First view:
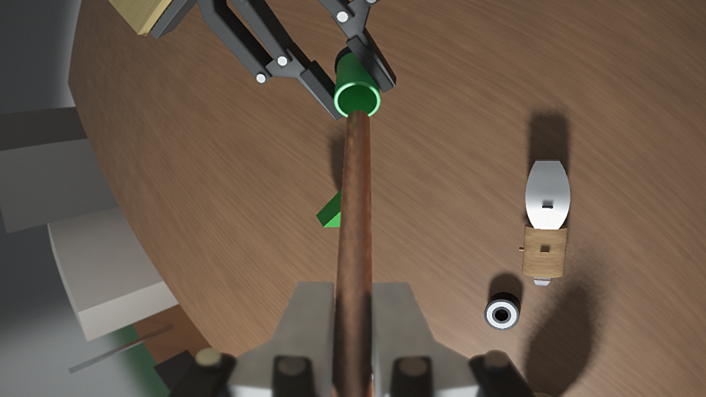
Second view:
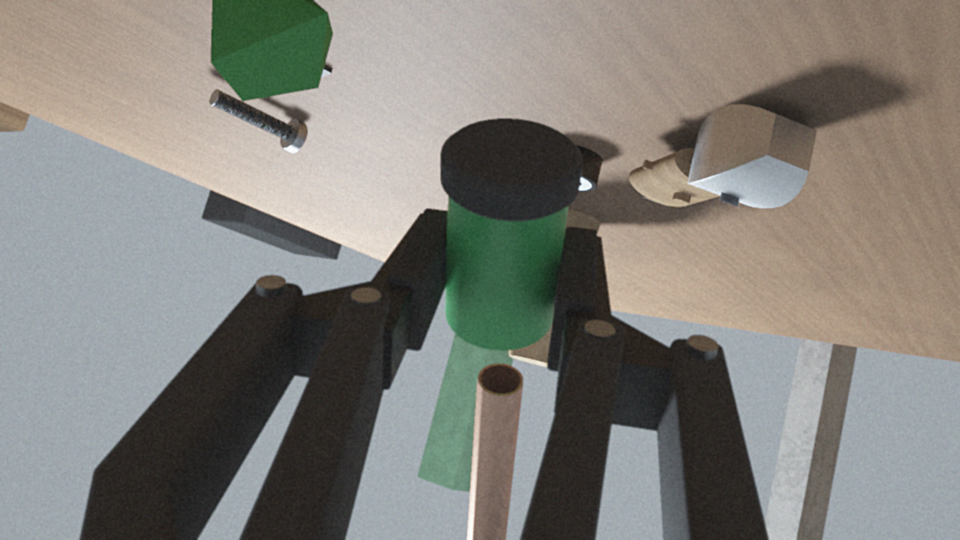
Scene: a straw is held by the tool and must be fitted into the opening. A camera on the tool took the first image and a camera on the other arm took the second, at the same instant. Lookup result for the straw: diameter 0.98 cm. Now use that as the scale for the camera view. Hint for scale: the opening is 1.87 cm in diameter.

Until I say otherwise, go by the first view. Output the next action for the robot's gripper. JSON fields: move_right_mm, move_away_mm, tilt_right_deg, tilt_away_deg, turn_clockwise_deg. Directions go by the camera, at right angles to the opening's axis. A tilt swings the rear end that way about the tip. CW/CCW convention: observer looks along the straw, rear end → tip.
{"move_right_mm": -0.3, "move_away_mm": 2.4, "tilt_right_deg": 1, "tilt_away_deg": 2, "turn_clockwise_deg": 0}
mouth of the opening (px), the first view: (357, 101)
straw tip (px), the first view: (358, 119)
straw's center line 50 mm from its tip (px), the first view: (355, 214)
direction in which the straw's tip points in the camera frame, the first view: [0.02, -0.76, 0.65]
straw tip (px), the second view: (500, 379)
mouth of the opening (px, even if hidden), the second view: (498, 314)
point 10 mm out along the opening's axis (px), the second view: (495, 349)
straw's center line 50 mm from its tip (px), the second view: (488, 522)
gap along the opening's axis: 1.69 cm
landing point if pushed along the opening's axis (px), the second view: (505, 320)
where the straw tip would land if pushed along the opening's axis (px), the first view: (358, 97)
